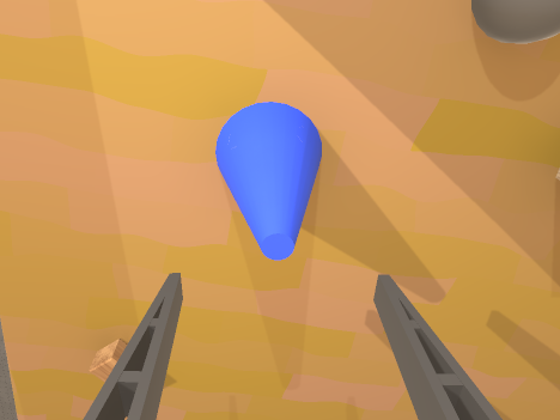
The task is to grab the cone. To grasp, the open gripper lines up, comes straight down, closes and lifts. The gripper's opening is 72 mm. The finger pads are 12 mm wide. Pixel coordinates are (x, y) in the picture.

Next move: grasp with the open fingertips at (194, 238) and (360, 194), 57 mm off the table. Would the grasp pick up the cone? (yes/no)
yes
